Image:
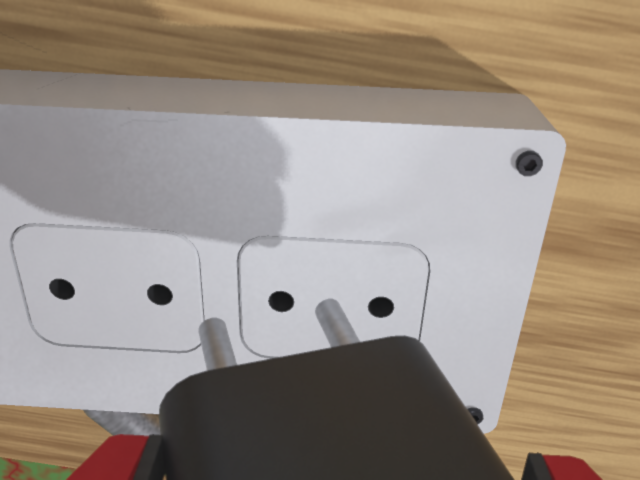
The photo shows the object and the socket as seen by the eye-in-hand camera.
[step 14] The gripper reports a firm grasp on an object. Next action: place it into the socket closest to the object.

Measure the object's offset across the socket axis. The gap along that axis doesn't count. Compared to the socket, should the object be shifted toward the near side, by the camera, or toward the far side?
Toward the far side, 7.4 mm.
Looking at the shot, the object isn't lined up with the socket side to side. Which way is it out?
Left
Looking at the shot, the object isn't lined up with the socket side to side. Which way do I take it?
Right
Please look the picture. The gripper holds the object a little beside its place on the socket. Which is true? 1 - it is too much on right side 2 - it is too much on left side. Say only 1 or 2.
2
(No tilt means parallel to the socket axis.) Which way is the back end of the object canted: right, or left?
It's canted right.
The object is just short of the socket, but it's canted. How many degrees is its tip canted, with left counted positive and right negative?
+21°
